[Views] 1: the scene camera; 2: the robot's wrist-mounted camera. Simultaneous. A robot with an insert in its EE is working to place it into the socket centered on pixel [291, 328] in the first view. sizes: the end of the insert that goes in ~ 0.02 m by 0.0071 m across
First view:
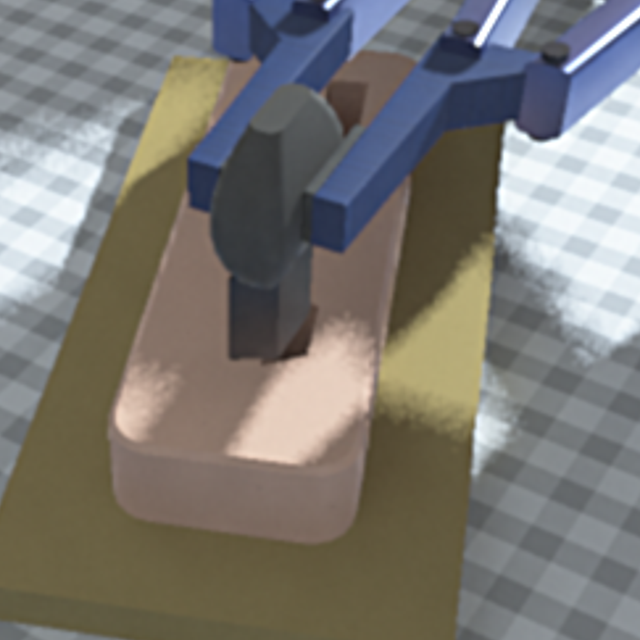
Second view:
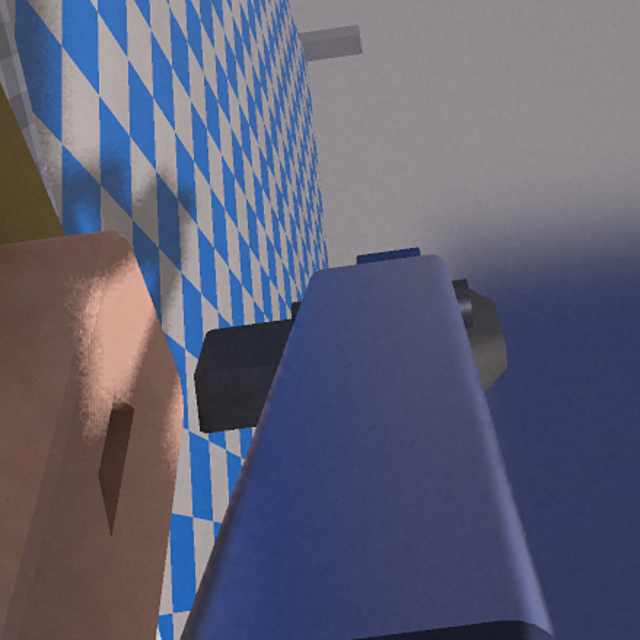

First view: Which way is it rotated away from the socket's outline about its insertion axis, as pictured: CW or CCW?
CW
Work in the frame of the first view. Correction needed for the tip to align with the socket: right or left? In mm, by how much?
right, 3 mm
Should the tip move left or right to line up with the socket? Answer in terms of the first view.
right
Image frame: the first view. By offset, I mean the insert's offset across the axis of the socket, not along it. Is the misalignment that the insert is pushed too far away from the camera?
No
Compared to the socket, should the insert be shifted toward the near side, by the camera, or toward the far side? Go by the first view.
Toward the far side, 13 mm.
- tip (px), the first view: (274,331)
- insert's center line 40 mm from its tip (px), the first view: (280,124)
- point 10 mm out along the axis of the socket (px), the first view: (293,284)
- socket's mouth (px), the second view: (115,451)
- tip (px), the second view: (205,373)
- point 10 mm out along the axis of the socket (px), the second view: (189,441)
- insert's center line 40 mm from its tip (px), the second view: (480,335)
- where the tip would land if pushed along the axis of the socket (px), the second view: (132,382)
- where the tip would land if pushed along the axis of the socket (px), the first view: (272,378)
